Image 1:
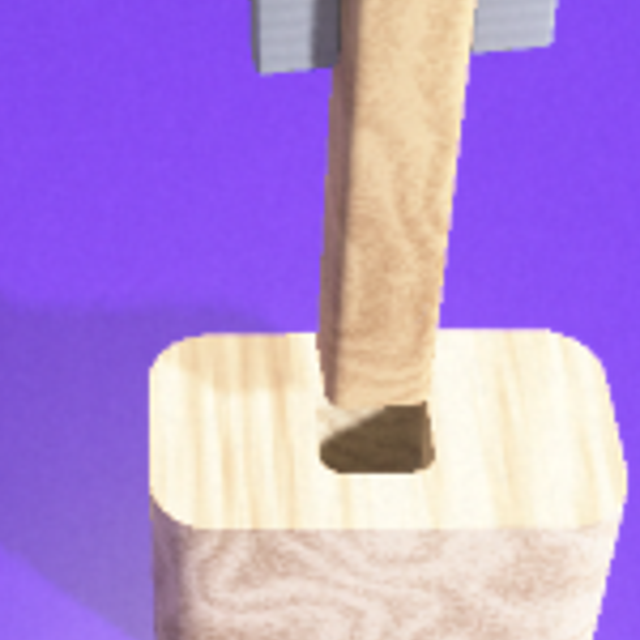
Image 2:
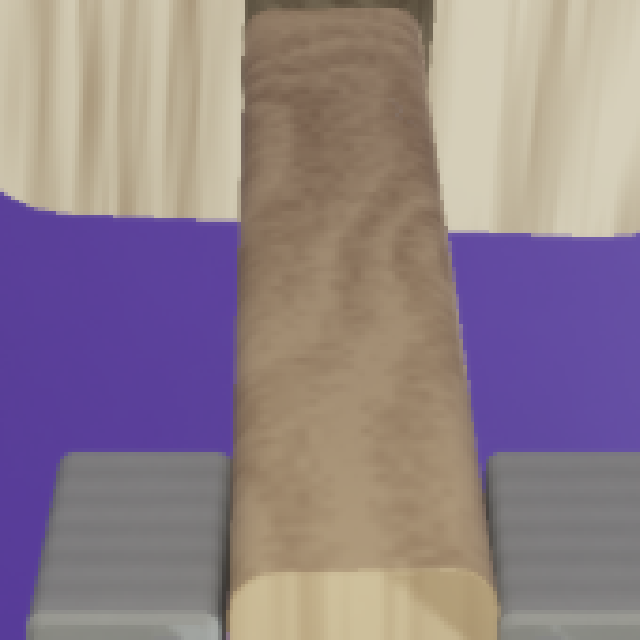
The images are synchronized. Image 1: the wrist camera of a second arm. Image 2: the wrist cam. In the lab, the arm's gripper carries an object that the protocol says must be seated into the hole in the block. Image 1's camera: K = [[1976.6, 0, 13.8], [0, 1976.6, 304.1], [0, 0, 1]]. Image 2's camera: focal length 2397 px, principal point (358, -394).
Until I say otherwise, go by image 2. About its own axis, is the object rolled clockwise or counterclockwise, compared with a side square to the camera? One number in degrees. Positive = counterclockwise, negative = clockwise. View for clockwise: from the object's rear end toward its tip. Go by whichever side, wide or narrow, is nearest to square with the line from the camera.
-3
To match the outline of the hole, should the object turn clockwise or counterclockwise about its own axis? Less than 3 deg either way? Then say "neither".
Clockwise
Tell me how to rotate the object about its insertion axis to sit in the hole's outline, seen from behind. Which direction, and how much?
Clockwise, 4 degrees
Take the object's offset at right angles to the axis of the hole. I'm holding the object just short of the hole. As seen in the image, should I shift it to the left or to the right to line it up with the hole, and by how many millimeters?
To the right, 0.7 mm
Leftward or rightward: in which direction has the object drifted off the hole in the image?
Leftward
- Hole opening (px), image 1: (373, 429)
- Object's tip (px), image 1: (372, 368)
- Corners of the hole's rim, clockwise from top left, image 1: (312, 387), (425, 386), (437, 472), (319, 473)
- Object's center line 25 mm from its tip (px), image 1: (383, 238)
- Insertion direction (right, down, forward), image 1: [0.07, 0.70, 0.71]
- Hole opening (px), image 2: (337, 38)
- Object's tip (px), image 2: (332, 88)
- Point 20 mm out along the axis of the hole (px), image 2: (344, 150)
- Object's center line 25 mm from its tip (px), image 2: (340, 249)
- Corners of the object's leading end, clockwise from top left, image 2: (243, 9), (421, 6), (419, 166), (245, 169)
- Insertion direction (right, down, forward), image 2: [-0.03, -0.27, 0.96]
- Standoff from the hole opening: 11.6 mm
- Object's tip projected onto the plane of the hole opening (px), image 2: (329, 27)
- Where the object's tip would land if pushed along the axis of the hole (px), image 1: (367, 423)
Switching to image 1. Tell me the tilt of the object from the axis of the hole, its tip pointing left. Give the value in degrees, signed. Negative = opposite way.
0
